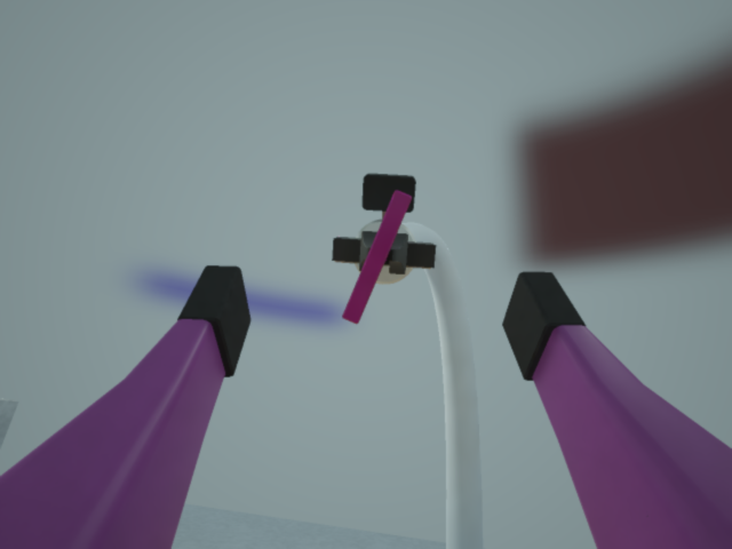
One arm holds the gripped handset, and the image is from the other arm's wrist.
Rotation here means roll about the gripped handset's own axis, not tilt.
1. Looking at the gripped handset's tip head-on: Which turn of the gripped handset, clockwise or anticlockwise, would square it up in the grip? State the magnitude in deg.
19° anticlockwise

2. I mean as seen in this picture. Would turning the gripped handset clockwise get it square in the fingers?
no

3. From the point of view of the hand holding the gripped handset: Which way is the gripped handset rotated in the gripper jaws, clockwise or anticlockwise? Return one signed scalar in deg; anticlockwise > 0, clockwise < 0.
19

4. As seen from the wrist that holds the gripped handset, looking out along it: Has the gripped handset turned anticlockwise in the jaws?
yes
